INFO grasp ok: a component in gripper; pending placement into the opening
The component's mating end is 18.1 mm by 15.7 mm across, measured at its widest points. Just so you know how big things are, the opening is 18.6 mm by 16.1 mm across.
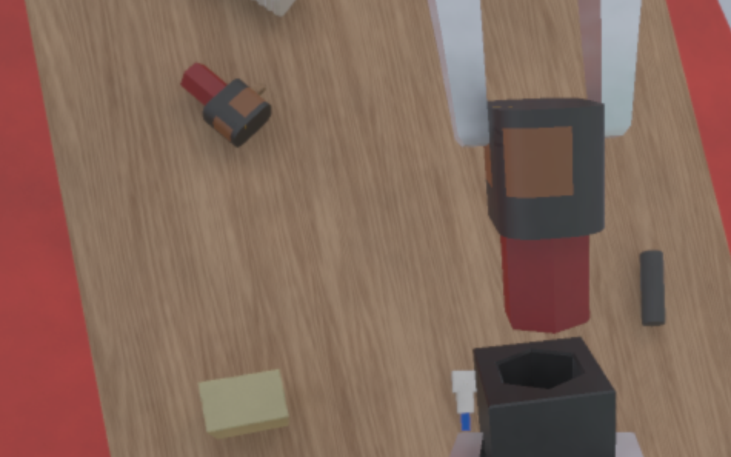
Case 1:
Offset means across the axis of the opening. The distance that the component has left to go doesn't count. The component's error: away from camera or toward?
Away from the camera.
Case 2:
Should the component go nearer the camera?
Yes
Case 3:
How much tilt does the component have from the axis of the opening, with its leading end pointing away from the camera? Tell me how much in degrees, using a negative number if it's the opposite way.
-2
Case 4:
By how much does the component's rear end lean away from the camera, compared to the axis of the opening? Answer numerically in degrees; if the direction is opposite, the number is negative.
2
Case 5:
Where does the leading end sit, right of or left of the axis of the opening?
Right
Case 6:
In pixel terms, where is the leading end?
(546, 318)
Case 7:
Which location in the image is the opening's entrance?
(539, 367)
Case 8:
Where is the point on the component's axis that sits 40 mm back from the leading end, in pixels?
(539, 106)
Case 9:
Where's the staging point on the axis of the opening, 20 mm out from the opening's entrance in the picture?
(535, 274)
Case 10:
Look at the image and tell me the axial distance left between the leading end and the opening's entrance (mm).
10.4 mm
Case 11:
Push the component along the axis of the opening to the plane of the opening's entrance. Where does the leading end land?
(548, 364)
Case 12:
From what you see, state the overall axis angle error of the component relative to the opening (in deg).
2 degrees
